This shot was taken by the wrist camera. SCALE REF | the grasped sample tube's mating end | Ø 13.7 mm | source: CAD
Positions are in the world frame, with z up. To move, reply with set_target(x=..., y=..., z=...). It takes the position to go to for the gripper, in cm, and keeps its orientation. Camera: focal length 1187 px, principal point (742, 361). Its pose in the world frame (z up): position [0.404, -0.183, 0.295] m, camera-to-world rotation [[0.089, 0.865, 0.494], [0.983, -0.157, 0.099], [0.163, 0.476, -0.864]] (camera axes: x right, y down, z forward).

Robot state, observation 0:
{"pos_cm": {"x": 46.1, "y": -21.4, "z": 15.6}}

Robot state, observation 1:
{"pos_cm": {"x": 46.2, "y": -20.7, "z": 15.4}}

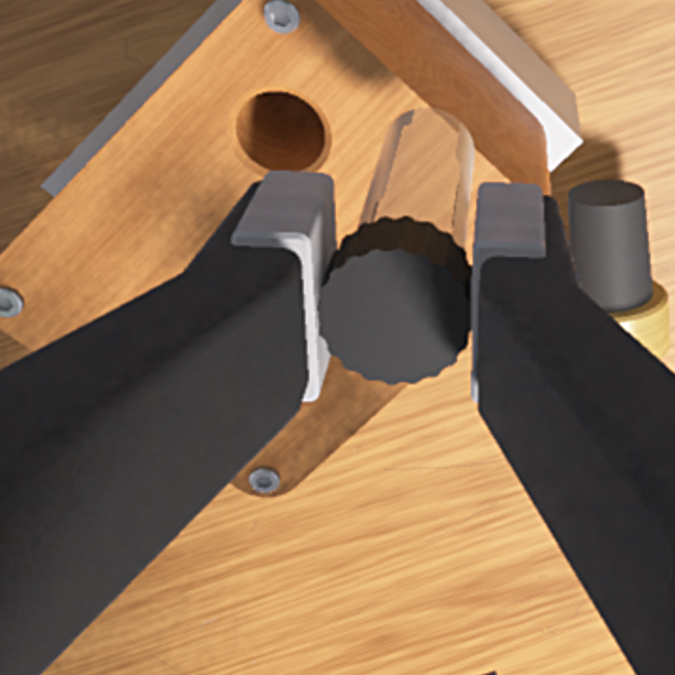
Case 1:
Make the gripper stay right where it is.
set_target(x=46.2, y=-20.7, z=15.4)

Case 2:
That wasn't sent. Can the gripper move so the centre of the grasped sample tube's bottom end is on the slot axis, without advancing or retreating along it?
set_target(x=46.2, y=-23.3, z=15.4)
